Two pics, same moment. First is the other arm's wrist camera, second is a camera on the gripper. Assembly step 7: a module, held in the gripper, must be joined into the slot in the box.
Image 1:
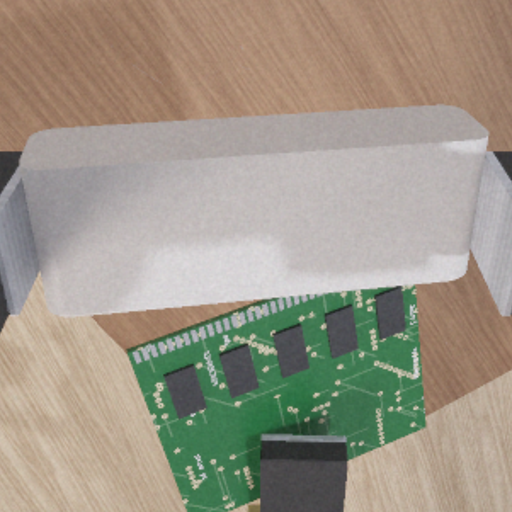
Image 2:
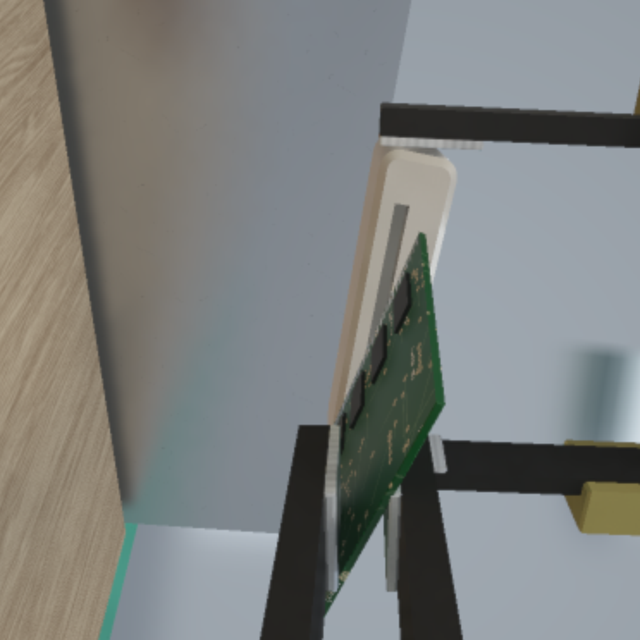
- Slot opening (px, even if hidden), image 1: (275, 269)
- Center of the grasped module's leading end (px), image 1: (274, 296)
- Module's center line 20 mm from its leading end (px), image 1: (287, 356)
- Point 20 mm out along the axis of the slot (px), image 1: (275, 336)
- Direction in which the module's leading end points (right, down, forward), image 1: [-0.17, -0.85, -0.50]
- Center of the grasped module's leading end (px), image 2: (365, 359)
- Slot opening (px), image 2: (373, 346)
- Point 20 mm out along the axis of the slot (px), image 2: (377, 375)
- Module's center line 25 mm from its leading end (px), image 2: (363, 416)
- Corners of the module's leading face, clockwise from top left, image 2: (416, 237), (423, 239), (325, 455), (320, 454)
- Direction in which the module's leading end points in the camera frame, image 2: [0.02, -0.65, 0.76]
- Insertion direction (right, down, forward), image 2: [-0.04, -0.51, 0.86]
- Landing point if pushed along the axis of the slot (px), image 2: (364, 346)
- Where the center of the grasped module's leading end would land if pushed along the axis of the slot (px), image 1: (275, 263)

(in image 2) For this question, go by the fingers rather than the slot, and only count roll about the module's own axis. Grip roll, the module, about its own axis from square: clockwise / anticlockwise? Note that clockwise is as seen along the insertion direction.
Clockwise

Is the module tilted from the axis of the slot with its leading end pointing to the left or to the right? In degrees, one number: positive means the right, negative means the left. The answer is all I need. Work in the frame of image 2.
4

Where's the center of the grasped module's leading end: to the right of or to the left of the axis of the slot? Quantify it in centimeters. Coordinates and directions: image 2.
Left, 0.2 cm

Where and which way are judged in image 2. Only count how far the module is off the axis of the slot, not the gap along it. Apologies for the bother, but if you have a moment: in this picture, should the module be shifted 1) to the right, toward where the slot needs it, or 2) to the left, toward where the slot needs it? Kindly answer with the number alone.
1

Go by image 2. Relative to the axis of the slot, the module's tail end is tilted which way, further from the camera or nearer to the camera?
Further

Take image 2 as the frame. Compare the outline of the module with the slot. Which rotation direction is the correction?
Counterclockwise

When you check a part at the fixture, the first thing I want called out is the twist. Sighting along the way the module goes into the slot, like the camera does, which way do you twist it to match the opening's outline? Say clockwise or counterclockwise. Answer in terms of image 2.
counterclockwise
